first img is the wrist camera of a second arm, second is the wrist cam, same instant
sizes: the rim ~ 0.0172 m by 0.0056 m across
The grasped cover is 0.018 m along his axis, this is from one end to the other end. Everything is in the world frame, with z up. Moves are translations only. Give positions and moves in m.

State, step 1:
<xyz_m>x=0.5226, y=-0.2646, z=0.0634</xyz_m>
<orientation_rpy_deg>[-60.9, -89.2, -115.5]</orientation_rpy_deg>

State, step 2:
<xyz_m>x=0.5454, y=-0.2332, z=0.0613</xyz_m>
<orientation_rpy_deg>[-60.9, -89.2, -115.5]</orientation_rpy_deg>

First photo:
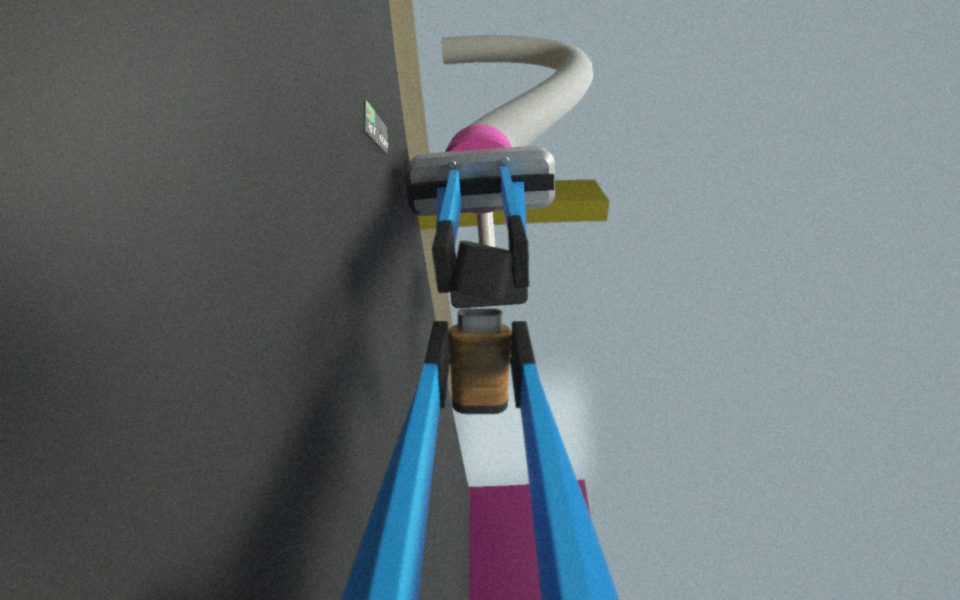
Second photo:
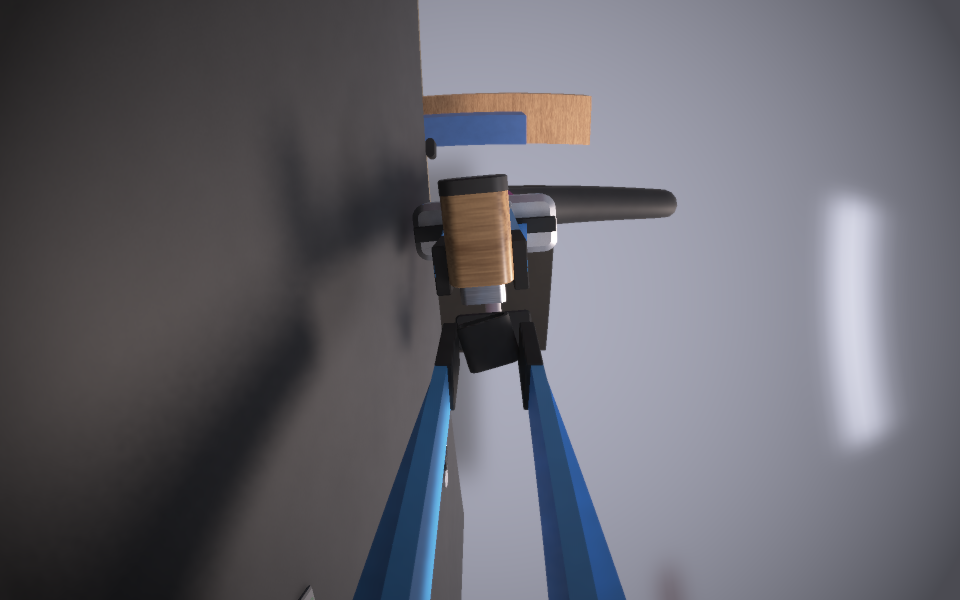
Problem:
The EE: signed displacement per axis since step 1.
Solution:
x=0.0228, y=0.0314, z=-0.0021
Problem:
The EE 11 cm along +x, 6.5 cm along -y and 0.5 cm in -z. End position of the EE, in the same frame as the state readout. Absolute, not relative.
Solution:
x=0.6554, y=-0.2982, z=0.0563
